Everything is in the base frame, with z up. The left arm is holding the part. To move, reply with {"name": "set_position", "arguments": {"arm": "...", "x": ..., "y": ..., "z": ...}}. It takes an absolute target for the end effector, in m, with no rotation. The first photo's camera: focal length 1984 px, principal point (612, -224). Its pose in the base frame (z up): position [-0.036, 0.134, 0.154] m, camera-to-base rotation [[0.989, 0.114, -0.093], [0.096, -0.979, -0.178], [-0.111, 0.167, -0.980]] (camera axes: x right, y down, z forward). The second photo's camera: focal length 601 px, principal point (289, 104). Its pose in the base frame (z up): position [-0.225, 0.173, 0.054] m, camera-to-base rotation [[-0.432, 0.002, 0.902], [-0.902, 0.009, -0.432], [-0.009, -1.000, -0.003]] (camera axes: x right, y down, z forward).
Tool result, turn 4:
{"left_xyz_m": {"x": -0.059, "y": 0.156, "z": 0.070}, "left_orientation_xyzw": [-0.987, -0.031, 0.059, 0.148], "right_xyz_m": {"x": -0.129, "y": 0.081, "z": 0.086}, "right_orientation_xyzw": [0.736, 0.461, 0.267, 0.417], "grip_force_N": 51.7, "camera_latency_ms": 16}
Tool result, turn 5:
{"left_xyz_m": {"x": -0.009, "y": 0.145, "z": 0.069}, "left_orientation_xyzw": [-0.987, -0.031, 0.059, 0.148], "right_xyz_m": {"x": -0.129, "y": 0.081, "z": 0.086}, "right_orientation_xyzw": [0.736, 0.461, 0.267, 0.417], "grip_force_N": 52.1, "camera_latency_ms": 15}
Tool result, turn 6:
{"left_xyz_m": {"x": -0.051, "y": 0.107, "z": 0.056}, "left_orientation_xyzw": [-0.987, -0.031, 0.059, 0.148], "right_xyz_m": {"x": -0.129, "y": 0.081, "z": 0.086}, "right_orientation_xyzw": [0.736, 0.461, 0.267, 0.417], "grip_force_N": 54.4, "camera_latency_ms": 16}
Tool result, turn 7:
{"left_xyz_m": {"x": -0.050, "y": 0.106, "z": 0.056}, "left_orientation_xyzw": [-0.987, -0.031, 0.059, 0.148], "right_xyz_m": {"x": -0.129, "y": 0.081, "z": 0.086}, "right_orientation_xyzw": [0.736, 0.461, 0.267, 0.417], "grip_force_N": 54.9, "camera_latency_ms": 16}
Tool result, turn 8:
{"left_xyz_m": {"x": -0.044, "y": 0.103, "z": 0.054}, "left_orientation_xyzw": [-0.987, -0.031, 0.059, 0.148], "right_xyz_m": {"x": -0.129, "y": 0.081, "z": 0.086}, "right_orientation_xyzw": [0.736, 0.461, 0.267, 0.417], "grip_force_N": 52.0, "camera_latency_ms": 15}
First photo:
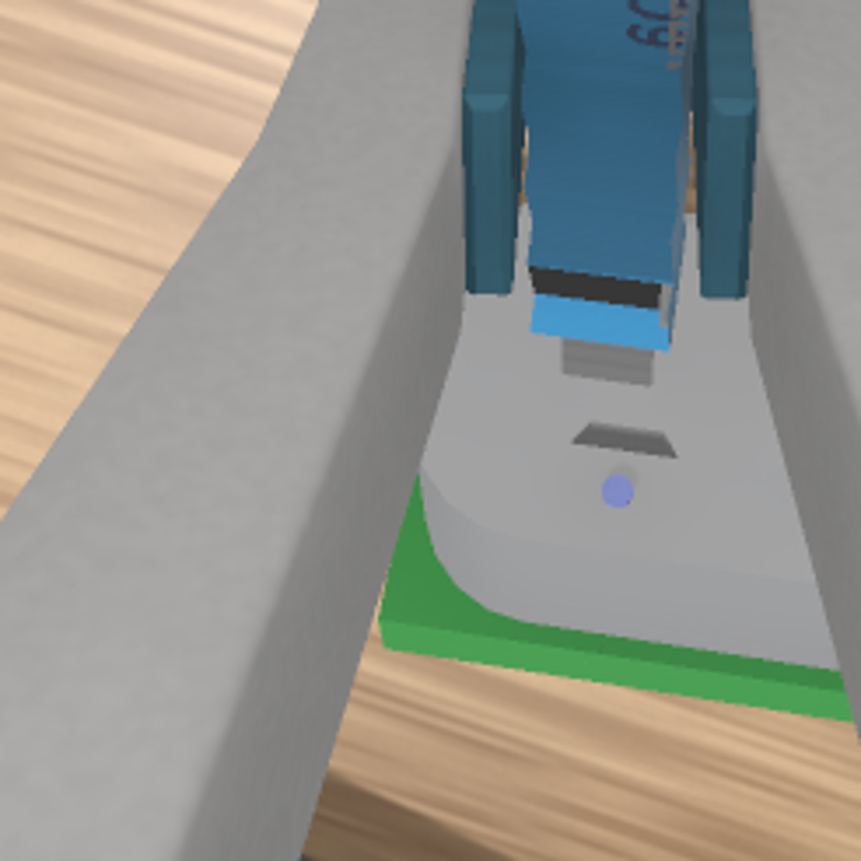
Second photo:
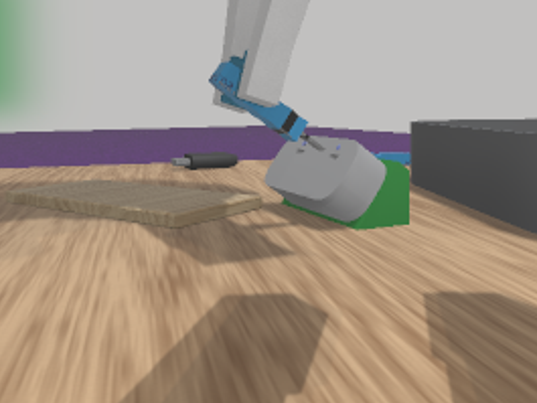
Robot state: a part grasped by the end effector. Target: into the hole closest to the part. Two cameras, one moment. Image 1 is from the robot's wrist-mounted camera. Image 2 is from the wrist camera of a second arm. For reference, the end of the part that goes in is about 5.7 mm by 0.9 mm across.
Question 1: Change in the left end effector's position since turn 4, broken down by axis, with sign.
{"x": 0.015, "y": -0.053, "z": -0.016}

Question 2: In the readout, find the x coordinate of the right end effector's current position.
-0.129 m
